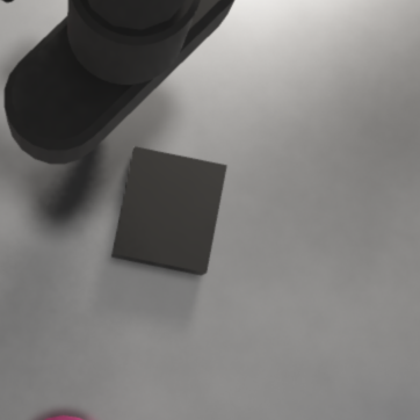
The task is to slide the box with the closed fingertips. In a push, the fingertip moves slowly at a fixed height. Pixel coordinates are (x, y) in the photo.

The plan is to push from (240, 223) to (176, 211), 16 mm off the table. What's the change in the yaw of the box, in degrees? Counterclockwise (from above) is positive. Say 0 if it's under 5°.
0
